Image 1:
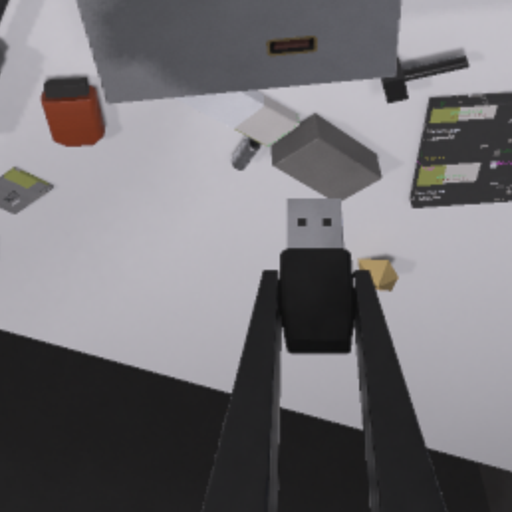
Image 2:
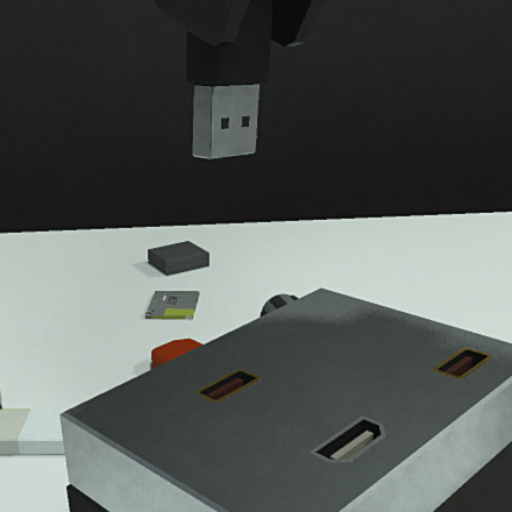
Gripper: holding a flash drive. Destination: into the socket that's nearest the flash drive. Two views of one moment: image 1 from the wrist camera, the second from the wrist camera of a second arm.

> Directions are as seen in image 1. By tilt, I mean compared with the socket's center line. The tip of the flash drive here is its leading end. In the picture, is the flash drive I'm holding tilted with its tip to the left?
No
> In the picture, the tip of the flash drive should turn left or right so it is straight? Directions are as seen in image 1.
left
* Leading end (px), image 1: (314, 203)
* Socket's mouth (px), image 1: (292, 45)
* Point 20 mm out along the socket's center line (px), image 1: (300, 104)
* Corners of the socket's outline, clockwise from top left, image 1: (269, 41), (314, 37), (314, 49), (270, 54)
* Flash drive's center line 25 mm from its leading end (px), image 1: (317, 323)
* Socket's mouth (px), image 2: (228, 385)
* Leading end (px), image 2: (224, 154)
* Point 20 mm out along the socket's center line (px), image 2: (226, 295)
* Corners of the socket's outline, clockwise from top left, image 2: (198, 392), (239, 370), (257, 378), (216, 400)
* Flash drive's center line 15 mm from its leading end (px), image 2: (228, 64)
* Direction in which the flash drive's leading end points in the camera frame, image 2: [-0.01, 0.92, 0.38]
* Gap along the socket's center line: 47.2 mm
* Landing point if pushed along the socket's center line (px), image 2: (228, 385)
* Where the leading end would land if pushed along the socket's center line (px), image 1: (292, 45)
